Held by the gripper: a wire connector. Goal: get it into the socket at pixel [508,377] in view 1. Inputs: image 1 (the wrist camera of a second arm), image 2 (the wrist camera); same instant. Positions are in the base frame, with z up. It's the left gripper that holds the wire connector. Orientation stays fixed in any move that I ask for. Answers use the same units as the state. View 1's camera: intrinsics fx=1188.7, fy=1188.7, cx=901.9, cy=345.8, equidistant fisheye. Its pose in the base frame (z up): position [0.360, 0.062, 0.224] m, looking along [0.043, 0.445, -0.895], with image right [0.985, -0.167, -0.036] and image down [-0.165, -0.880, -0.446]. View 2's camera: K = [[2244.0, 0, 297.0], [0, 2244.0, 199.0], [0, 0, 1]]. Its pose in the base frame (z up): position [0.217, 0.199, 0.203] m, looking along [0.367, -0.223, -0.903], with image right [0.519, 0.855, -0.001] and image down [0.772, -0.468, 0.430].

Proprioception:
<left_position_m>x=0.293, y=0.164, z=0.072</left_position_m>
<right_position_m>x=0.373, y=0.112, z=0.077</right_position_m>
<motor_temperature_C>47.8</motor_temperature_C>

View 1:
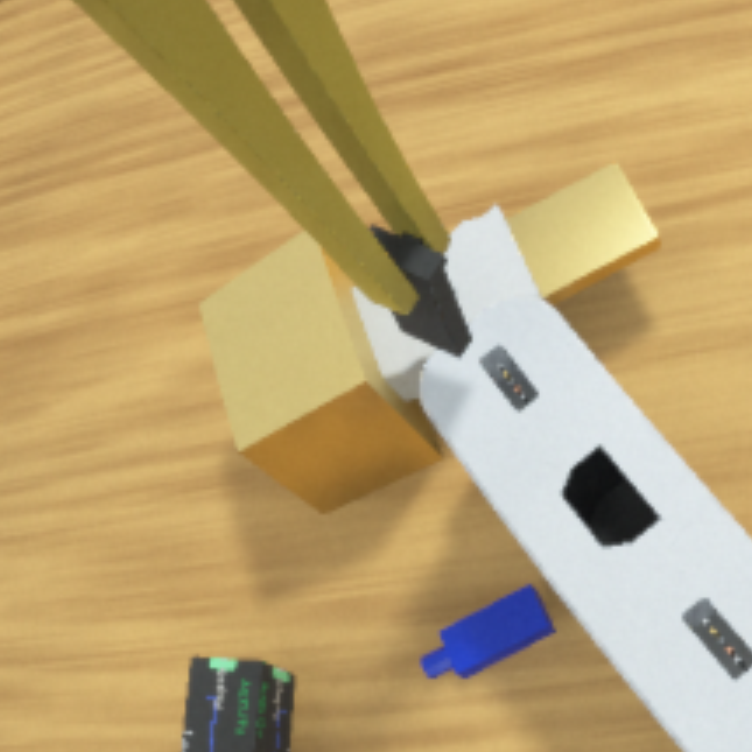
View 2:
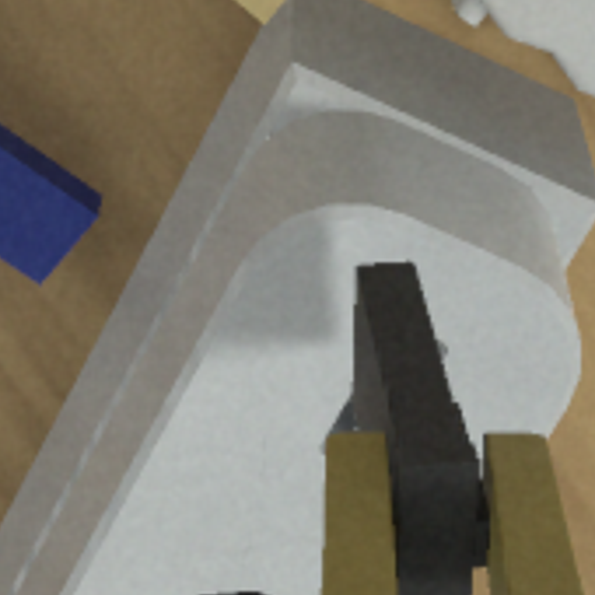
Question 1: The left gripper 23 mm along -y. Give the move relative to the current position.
x=0.000, y=-0.023, z=0.000

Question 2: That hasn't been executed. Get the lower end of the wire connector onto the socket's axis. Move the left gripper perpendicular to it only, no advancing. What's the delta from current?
x=0.010, y=-0.005, z=0.000
